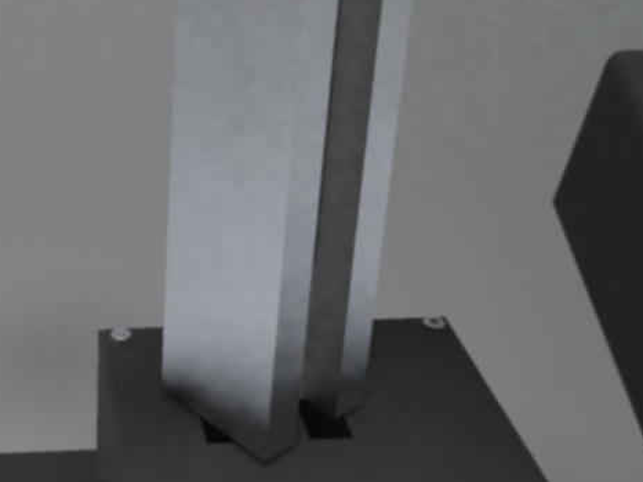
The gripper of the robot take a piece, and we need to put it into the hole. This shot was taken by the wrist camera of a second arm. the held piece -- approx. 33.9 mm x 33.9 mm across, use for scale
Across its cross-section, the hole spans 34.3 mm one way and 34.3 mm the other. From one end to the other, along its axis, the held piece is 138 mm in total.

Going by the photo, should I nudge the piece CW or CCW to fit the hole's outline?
Nudge it 35° CW.
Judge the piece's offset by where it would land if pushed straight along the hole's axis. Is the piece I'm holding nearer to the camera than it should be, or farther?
It's nearer than it should be.
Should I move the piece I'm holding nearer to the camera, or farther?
I should move it farther.
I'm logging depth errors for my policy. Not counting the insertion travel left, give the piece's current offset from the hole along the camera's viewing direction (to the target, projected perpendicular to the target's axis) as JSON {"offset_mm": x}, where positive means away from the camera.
{"offset_mm": -2}
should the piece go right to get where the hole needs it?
yes
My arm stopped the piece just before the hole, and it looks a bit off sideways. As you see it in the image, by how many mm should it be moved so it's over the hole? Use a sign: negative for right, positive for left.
-1 mm
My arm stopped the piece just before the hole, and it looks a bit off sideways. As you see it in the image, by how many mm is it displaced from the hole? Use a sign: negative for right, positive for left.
+1 mm
